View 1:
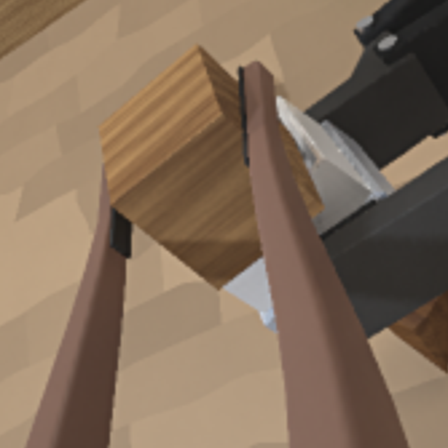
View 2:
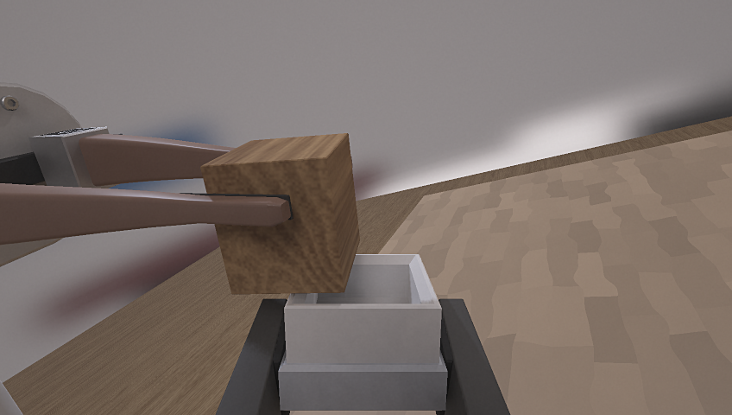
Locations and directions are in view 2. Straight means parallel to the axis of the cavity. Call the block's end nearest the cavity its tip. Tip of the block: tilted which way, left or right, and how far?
6° to the right
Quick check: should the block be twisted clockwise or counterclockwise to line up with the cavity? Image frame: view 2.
counterclockwise
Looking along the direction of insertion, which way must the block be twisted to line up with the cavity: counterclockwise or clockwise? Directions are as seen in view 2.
counterclockwise
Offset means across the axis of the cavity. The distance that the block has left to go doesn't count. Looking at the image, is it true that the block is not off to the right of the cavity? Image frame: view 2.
Yes
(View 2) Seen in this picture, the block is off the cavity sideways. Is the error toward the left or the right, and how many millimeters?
Toward the left, 14.6 mm
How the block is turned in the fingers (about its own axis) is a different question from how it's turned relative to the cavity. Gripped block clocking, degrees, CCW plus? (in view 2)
+12°
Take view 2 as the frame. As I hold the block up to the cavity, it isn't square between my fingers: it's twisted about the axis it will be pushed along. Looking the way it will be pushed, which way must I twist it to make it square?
Clockwise
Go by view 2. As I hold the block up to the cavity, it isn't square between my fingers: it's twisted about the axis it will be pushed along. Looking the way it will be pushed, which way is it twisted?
Counterclockwise
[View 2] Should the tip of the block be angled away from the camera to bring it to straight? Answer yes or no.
no
